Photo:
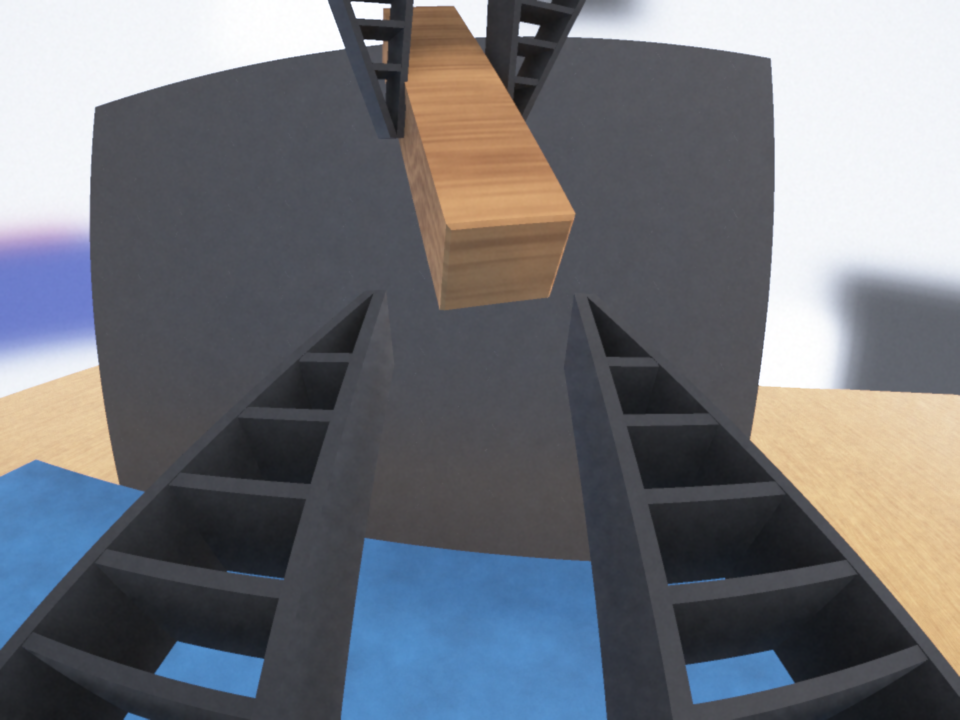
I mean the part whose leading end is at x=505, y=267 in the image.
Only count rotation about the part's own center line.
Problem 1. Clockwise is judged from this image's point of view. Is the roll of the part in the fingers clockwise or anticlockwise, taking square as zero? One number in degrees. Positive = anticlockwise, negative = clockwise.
9
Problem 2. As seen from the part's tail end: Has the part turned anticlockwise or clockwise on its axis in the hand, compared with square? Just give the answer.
Clockwise
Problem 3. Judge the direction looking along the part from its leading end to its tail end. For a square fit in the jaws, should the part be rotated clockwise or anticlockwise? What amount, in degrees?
9° clockwise
